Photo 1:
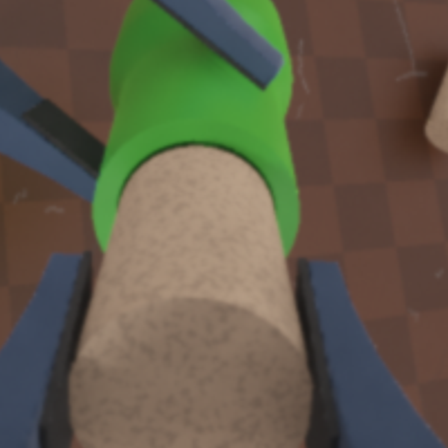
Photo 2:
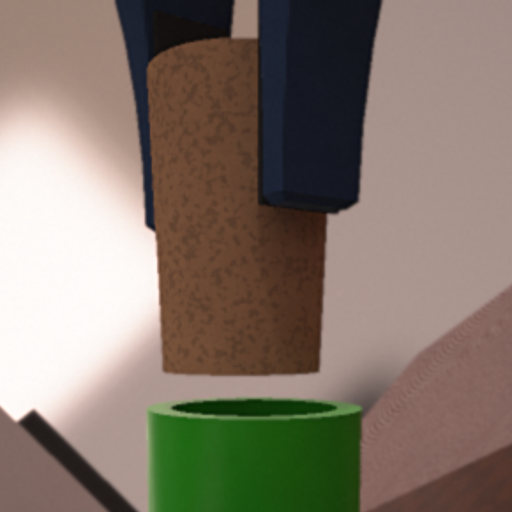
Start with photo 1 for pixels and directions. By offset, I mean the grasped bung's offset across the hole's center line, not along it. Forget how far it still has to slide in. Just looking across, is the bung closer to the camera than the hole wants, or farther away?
closer
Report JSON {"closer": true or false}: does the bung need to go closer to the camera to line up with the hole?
{"closer": false}
